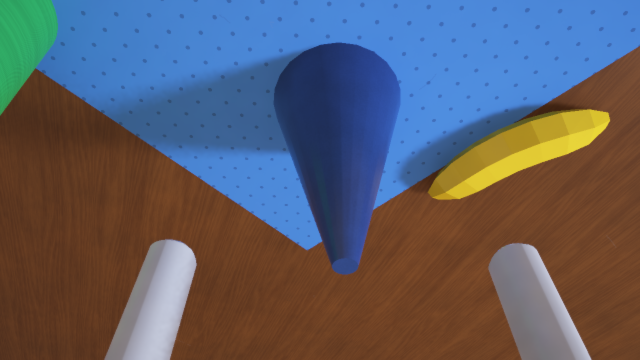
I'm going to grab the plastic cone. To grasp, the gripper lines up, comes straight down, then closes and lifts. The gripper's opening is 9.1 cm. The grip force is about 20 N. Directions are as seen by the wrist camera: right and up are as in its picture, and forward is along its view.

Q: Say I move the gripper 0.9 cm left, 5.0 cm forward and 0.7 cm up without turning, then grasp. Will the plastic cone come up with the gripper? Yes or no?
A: Yes
